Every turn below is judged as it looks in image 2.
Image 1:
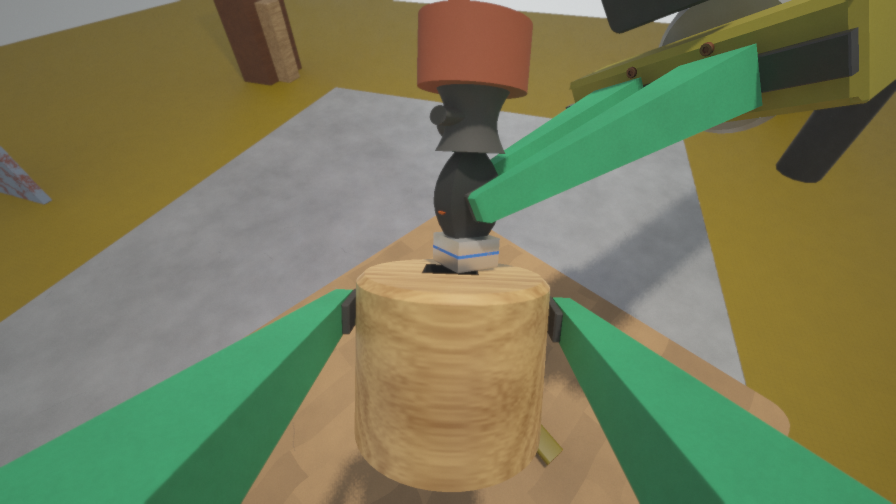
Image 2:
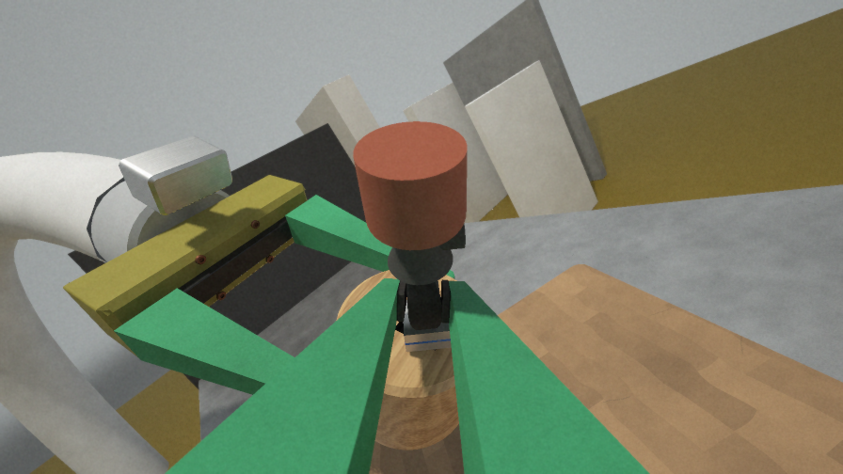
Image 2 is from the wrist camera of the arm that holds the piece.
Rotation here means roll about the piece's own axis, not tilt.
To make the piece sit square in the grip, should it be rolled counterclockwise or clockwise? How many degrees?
Clockwise, 6°
